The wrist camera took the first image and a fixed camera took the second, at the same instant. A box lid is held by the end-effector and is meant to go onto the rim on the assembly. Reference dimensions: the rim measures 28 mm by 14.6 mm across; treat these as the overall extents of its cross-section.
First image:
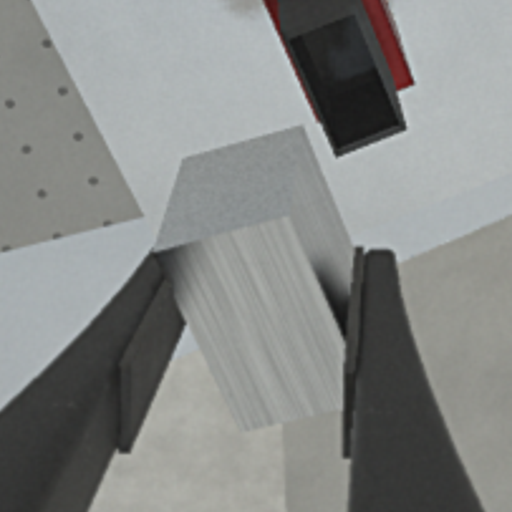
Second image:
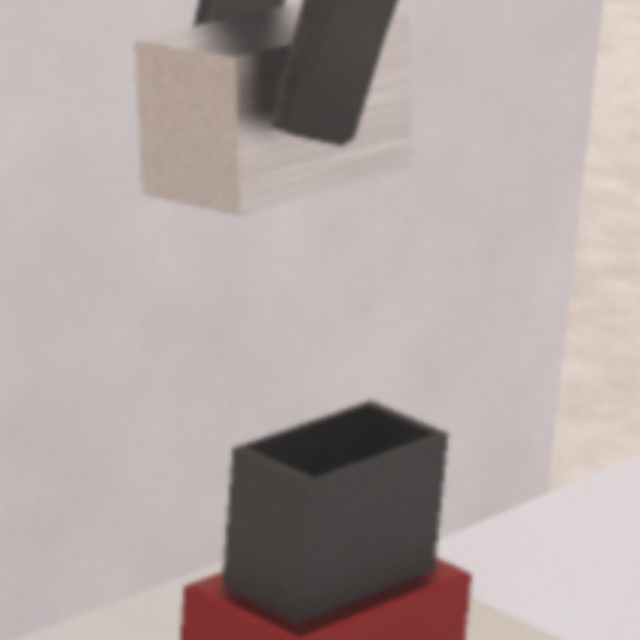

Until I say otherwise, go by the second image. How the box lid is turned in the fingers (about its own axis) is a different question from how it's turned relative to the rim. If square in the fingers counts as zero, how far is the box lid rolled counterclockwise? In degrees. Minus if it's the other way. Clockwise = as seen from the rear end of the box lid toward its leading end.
19

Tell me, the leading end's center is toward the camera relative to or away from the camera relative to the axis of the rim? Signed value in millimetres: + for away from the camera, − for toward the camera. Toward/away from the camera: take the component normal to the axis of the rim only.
8.8

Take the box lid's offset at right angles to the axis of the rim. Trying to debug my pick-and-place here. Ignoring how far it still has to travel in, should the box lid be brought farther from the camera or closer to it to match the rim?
Closer

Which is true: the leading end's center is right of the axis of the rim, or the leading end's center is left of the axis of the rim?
left

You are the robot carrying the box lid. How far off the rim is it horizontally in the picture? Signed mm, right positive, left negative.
-11.6 mm

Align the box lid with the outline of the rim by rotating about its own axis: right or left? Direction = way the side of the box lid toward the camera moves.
right

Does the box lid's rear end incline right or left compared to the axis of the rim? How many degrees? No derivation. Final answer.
6° left

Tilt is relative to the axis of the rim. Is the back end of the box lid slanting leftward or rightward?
It slants leftward.

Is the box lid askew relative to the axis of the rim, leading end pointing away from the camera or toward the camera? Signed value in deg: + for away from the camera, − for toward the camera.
-5

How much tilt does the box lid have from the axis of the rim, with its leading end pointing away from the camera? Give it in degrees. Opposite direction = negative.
-5
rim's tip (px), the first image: [345, 82]
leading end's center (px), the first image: [280, 226]
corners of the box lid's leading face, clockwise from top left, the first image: [182, 156], [303, 123], [373, 292], [259, 321]
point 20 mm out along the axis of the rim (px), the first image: [356, 139]
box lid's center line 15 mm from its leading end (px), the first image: [269, 295]
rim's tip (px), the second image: [341, 440]
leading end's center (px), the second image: [278, 181]
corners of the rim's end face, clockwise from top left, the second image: [232, 447], [371, 399], [449, 433], [310, 483]
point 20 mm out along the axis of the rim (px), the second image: [353, 305]
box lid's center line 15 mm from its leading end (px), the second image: [274, 73]
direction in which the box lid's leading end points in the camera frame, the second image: [0.05, 0.96, 0.29]
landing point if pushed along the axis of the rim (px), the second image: [260, 408]
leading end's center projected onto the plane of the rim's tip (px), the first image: [274, 116]

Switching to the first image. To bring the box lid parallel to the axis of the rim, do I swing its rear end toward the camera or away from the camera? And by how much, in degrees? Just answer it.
3° toward

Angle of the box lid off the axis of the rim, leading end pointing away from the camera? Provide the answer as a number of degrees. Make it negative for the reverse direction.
-3

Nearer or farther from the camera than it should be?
farther
